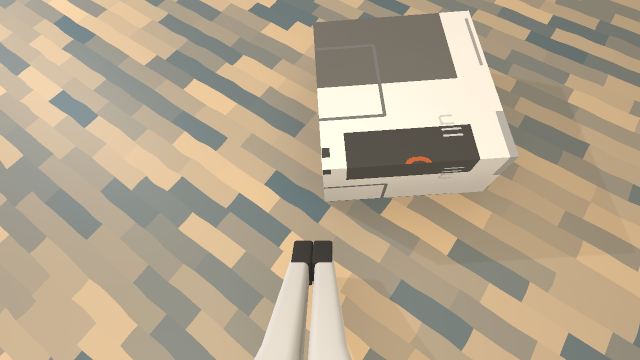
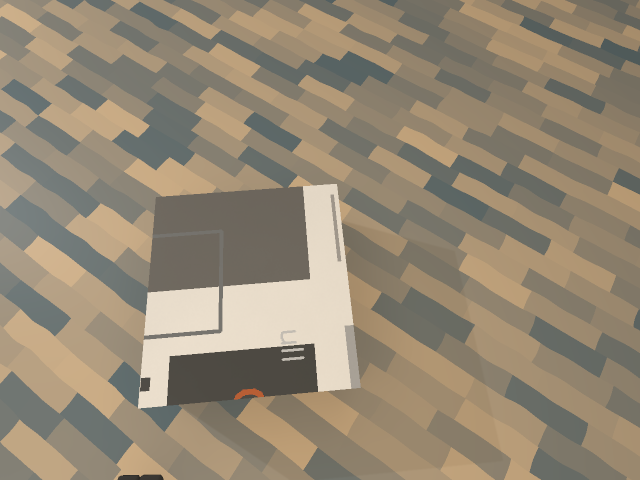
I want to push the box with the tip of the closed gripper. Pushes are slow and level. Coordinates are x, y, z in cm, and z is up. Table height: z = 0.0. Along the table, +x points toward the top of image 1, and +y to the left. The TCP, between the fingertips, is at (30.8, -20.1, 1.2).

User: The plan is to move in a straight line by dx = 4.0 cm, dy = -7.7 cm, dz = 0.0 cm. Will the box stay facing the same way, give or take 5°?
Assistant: No
